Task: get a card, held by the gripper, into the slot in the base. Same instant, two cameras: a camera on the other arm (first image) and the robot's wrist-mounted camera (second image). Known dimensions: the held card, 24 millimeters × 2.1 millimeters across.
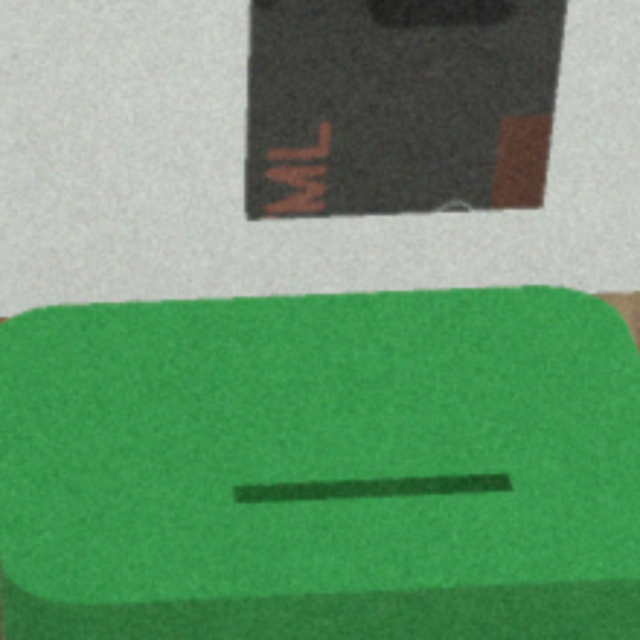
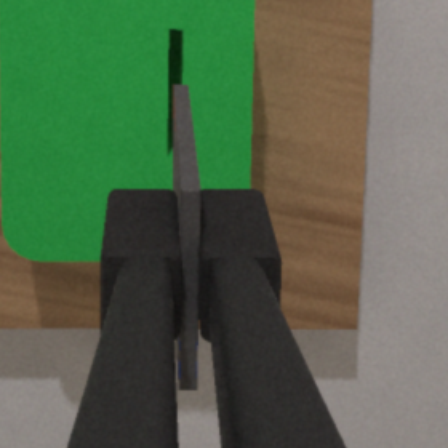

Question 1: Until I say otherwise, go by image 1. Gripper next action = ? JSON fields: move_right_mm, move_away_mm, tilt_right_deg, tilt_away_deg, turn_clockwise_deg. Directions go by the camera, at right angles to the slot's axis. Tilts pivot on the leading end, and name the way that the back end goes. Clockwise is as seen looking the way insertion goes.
{"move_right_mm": 0.1, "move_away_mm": 0.0, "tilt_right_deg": 0, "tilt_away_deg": 0, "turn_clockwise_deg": 0}
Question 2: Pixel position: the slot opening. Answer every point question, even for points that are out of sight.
(372, 488)
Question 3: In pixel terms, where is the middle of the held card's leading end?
(393, 209)
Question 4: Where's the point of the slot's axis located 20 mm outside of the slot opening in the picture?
(387, 293)
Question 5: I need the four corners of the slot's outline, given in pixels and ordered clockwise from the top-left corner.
(232, 485), (507, 473), (513, 491), (235, 503)
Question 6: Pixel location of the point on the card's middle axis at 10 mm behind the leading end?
(401, 96)
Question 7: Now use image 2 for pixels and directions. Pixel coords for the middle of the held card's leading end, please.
(180, 161)
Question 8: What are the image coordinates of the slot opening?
(175, 94)
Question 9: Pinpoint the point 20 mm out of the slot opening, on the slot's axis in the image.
(178, 139)
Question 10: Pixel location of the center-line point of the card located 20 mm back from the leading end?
(185, 233)
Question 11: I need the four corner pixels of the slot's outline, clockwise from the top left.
(168, 29), (183, 29), (181, 157), (167, 157)
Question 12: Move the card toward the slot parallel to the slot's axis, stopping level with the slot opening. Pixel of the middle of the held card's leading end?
(175, 94)
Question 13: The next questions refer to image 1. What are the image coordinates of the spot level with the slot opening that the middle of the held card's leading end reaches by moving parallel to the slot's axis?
(371, 488)
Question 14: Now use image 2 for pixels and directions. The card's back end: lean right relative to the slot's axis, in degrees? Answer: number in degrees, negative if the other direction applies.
0
